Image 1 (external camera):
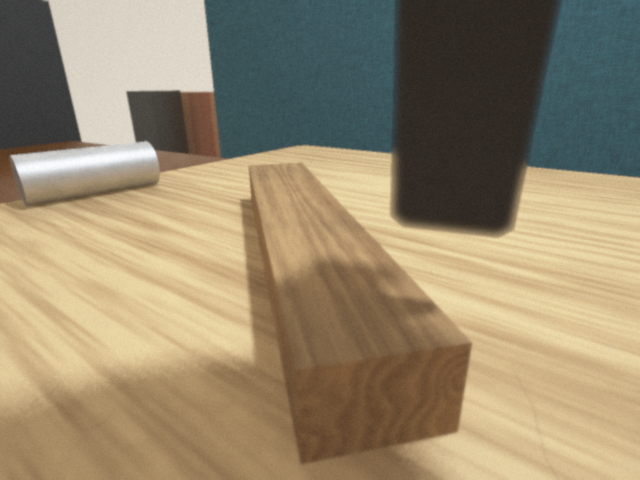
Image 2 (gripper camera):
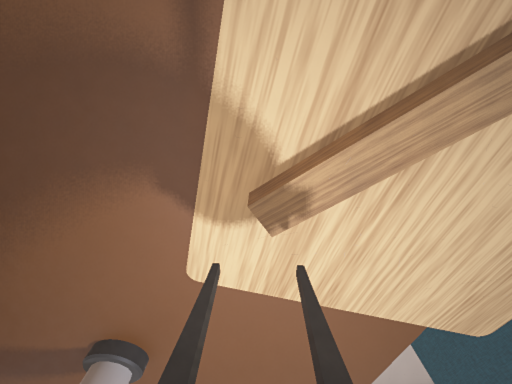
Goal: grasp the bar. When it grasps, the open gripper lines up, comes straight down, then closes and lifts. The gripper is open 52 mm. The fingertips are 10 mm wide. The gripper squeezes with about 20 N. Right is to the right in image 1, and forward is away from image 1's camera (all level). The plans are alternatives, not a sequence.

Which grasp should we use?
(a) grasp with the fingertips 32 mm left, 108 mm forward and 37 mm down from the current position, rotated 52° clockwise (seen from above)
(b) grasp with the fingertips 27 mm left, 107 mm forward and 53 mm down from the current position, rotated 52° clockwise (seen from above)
(b)

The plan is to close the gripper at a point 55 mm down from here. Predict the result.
A finger hits the bar on the way in.

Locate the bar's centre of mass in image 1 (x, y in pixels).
[301, 233]

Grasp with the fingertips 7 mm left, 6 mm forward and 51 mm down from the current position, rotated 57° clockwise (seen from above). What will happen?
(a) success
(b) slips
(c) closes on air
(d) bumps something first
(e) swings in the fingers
a

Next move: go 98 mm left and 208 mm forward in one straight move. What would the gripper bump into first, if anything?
Nothing

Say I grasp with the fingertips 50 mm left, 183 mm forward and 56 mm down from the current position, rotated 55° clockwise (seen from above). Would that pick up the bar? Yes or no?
Yes

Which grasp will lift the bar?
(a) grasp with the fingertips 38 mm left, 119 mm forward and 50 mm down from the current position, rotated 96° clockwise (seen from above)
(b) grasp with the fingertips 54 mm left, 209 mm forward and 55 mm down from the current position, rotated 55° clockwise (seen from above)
(b)

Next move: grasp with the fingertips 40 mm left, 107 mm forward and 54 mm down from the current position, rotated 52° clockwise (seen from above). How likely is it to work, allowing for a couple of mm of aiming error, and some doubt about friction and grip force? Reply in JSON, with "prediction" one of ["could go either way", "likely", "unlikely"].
{"prediction": "could go either way"}
